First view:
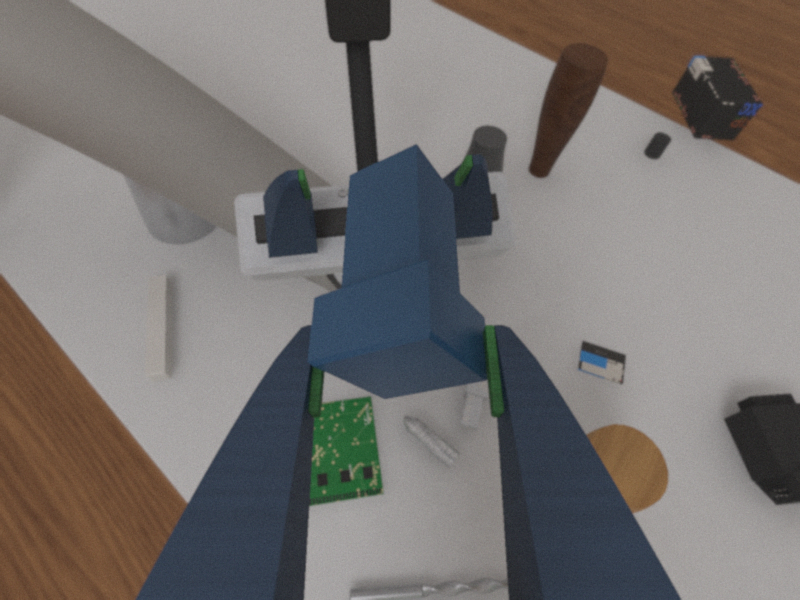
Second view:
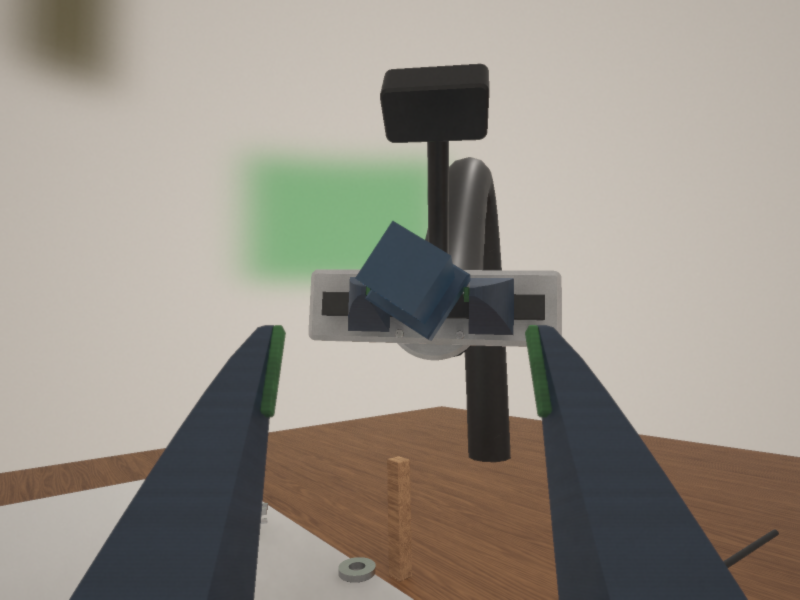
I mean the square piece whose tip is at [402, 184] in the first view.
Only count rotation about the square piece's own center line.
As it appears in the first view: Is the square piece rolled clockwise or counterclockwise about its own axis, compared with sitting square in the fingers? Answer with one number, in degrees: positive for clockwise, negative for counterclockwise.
-31
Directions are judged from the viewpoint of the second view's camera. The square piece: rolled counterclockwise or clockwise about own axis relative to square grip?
Clockwise
